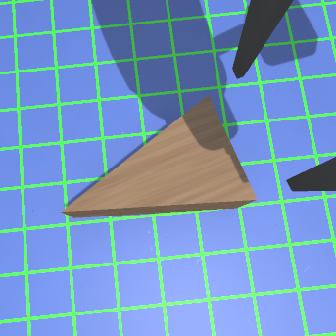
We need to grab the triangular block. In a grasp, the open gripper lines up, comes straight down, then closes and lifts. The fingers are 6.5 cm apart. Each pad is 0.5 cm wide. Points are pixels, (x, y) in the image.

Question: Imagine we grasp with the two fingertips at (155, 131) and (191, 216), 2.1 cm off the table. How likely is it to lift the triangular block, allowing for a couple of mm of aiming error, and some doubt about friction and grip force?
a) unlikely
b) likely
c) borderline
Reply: b
